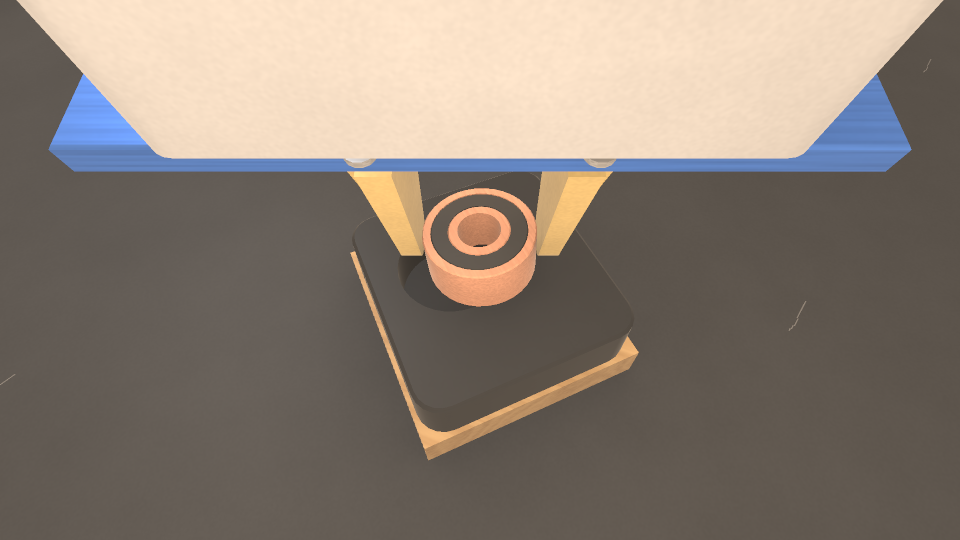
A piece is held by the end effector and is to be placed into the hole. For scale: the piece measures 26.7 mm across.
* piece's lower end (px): [482, 260]
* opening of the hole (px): [451, 264]
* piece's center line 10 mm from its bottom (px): [479, 235]
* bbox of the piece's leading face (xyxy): [429, 219, 535, 306]
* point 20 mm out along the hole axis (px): [447, 211]
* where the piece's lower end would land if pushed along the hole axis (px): [482, 262]
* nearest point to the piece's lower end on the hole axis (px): [451, 262]
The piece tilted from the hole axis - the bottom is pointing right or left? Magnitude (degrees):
3 degrees right
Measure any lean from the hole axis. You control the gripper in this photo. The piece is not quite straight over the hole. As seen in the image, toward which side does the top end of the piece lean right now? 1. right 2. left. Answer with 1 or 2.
2
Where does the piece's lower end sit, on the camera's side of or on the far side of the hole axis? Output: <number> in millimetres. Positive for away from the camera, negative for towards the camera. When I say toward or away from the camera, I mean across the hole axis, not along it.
0
